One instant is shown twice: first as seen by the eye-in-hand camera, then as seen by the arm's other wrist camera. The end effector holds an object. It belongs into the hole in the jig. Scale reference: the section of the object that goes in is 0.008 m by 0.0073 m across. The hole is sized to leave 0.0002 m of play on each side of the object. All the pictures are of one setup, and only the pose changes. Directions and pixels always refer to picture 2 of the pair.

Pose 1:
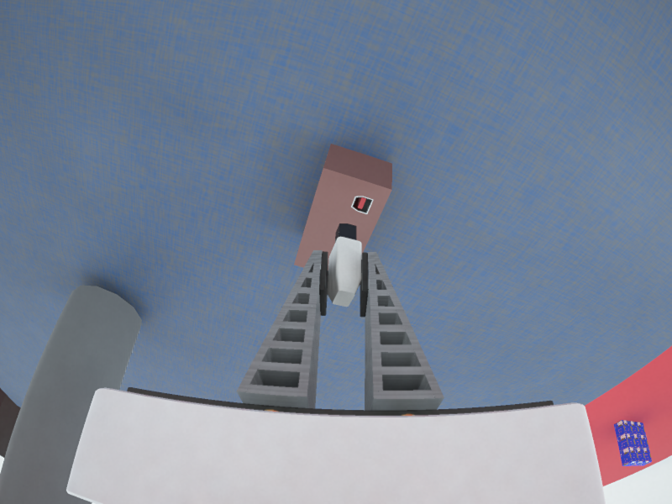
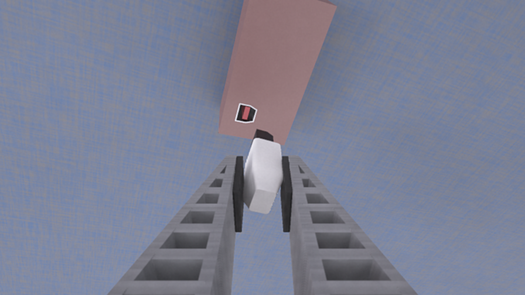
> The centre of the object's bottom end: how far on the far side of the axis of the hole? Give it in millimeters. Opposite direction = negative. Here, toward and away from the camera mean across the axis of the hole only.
1
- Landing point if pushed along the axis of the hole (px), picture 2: (258, 114)

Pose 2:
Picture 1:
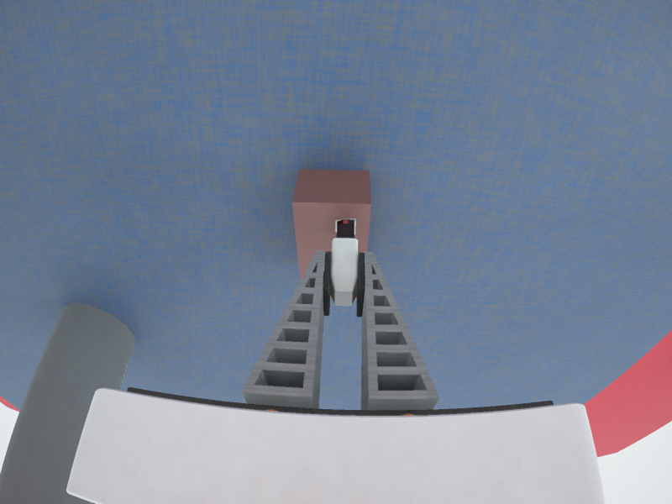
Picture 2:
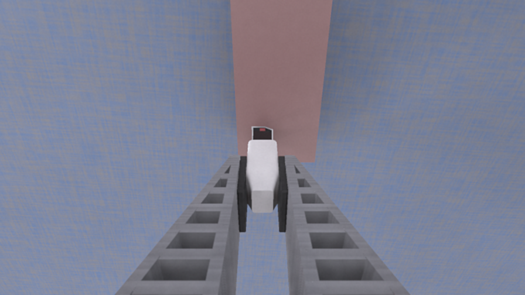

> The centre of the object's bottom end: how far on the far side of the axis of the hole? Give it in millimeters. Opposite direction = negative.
0
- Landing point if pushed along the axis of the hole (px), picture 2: (262, 136)

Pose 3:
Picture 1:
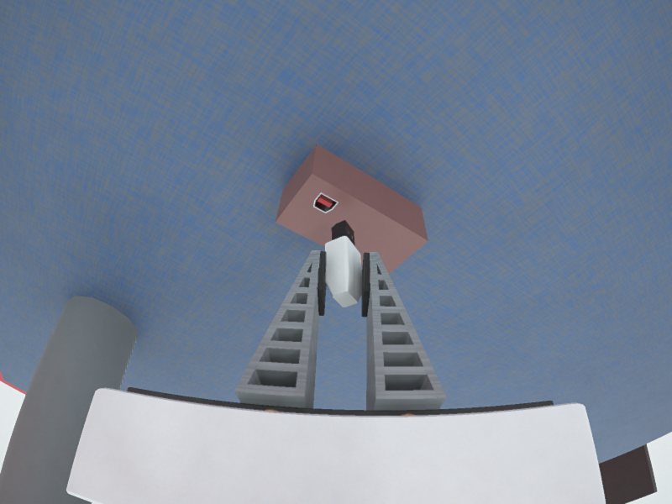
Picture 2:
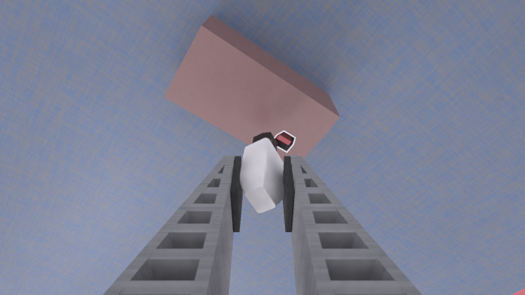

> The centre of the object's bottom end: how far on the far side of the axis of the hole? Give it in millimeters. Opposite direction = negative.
-6
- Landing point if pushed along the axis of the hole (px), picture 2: (265, 129)

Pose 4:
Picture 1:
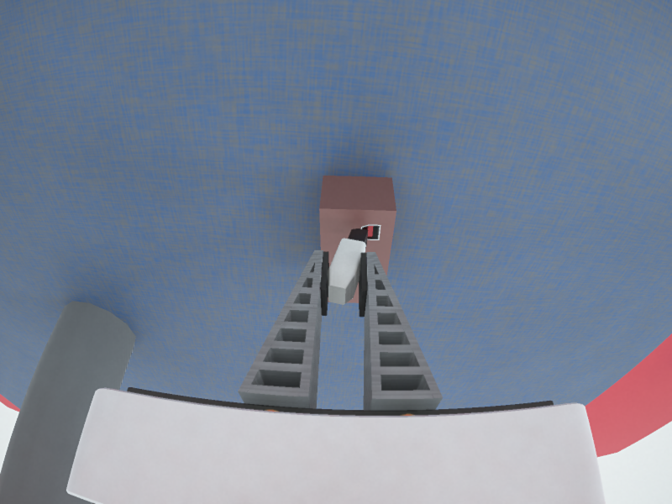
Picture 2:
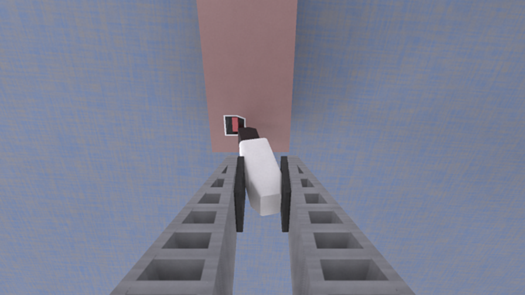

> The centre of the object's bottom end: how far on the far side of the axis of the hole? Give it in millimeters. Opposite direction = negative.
1
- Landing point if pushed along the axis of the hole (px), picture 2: (247, 129)
